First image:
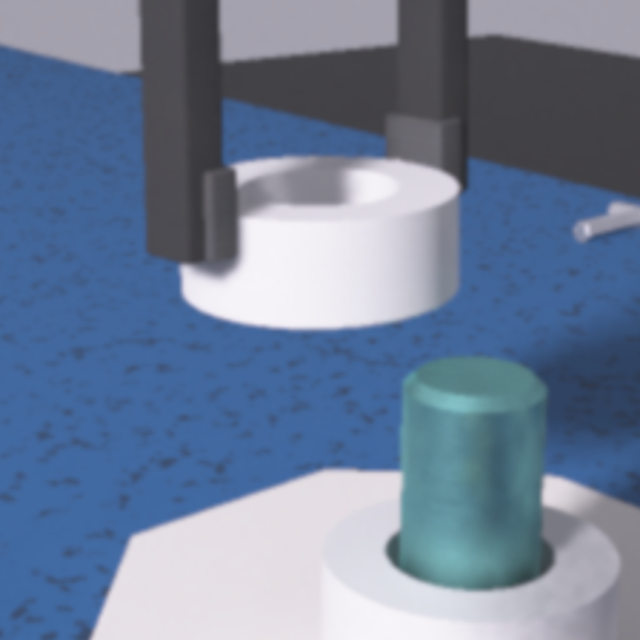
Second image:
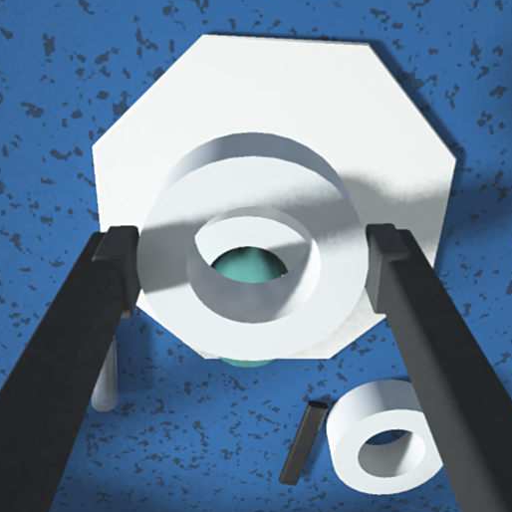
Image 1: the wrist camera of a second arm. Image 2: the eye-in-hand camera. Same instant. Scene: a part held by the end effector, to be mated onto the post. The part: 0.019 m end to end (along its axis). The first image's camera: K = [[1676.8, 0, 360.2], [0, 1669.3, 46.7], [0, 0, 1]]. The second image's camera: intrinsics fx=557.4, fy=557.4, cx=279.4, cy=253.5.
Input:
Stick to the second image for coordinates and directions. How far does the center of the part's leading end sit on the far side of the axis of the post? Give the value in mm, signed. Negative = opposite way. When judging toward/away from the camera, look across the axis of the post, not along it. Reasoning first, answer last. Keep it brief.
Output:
The second image: leading end at (253, 232), post at (249, 339)
The first image: leading end at (320, 285), post at (475, 376)
Let g be the gap along the axis, d the offset away from the second image's camera, and s the offset to the right in the second image
s ≈ 2.5 mm
In the second image it looks -26.8 mm out along the axis: 0.6 g + 0.8 d - 0.01 s = -26.8
In the first image it looks 15.5 mm out along the axis: 0.94 g - 0.2 d + 0.26 s = 15.5
Solving: g = 7.5 mm, d = -39.1 mm
Answer: -39.1
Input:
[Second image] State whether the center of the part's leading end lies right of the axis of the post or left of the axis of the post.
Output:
Right
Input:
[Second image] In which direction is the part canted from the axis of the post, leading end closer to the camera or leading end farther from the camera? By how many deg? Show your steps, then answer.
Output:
If it were straight, the part would be seen about 26° from end-on
It's seen about 25° from end-on
Its tail end leans 26 - 25 = 1° closer to the camera, so its leading end points farther from the camera
Answer: Farther, 1°
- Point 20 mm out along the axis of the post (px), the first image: (478, 262)
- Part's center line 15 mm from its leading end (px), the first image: (319, 207)
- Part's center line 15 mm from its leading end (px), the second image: (253, 259)
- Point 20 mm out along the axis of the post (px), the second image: (251, 385)
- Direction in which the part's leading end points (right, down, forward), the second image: [-0.05, -0.46, 0.89]
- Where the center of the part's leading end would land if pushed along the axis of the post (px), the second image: (252, 219)
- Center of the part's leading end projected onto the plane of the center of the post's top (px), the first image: (320, 323)
